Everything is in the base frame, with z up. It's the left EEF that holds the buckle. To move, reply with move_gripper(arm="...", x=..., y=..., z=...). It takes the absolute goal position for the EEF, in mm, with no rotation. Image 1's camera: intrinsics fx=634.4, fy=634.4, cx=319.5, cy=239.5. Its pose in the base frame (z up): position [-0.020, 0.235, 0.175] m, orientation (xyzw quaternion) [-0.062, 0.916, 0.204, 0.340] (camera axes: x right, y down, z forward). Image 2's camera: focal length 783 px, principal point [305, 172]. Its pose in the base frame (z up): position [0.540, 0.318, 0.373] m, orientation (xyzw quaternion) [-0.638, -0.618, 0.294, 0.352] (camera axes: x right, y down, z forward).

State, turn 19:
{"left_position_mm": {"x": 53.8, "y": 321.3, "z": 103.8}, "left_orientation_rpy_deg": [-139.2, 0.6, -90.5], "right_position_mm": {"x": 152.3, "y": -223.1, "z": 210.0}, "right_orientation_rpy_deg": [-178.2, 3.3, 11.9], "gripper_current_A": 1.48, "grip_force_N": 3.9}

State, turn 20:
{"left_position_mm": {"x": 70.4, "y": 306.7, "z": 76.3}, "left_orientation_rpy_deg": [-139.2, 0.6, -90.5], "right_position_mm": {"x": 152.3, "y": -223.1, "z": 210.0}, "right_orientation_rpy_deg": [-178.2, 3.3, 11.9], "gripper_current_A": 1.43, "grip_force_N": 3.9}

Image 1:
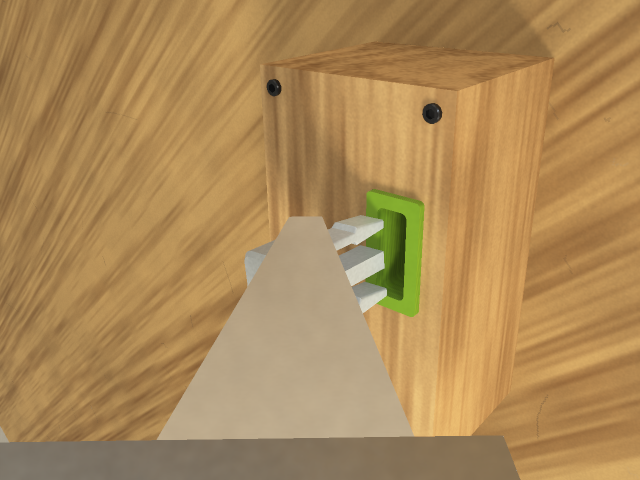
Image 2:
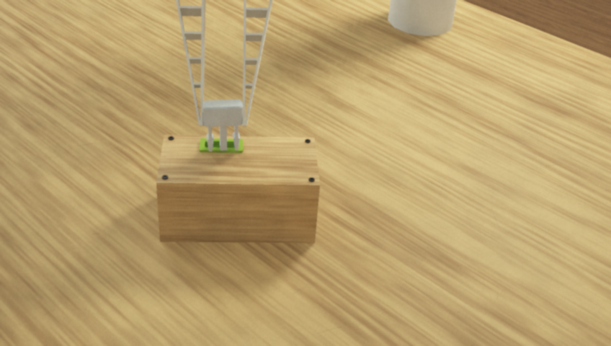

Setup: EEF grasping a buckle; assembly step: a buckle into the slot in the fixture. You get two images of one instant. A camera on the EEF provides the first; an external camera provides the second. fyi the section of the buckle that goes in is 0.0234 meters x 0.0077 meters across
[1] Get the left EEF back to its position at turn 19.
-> move_gripper(arm="left", x=53.8, y=321.3, z=103.8)
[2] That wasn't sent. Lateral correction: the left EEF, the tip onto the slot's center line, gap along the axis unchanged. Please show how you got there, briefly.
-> Now at {"x": 70.4, "y": 306.7, "z": 76.3}
Move by {"x": -5.0, "y": -1.5, "z": 0.0}
x: 70.4 - 5.0 = 65.4
y: 306.7 - 1.5 = 305.2
z: 76.3 + 0.0 = 76.3
=> move_gripper(arm="left", x=65.4, y=305.2, z=76.3)
